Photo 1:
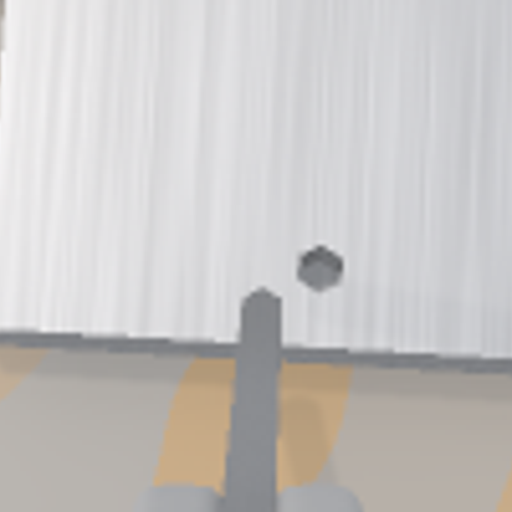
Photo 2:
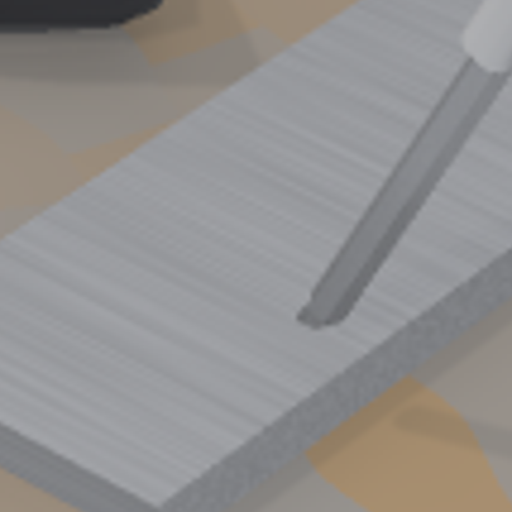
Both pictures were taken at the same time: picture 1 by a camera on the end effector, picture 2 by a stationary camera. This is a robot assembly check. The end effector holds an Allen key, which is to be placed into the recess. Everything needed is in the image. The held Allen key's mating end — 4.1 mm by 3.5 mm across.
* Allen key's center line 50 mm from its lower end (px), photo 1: (249, 500)
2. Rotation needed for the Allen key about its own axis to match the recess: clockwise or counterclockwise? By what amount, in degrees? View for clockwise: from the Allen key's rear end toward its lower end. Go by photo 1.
Unclear from this view: somewhere between 19° clockwise and 10° counterclockwise. I'd look again from closer, or from another side.
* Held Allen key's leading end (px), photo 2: (326, 308)
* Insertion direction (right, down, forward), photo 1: [-0.04, 0.17, 0.99]
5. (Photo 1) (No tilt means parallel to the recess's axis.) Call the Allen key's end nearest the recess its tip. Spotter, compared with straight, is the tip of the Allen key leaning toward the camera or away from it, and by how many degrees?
Away from the camera, 31°
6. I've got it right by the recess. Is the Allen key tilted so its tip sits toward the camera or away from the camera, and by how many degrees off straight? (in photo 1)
Tip away from the camera, 31°
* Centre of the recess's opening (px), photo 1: (320, 269)
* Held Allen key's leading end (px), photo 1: (262, 308)
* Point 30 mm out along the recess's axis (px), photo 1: (338, 158)
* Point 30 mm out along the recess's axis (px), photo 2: (298, 56)
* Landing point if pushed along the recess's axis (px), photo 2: (331, 365)
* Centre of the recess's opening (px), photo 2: (320, 315)
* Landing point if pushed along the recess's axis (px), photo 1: (260, 329)
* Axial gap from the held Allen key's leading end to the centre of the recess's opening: 6.8 mm
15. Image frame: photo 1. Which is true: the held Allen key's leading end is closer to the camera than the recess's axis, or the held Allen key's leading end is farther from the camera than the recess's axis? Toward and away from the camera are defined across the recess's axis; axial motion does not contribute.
Closer
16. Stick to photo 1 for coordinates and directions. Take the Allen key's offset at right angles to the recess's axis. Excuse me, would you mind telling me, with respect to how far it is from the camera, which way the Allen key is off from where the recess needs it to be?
Too near the camera
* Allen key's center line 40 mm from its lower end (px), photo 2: (473, 90)
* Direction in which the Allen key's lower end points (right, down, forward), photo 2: [-0.41, 0.38, 0.83]
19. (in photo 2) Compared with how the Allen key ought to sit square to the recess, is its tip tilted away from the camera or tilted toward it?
Away from the camera
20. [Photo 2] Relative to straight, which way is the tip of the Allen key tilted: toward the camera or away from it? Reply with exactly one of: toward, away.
away
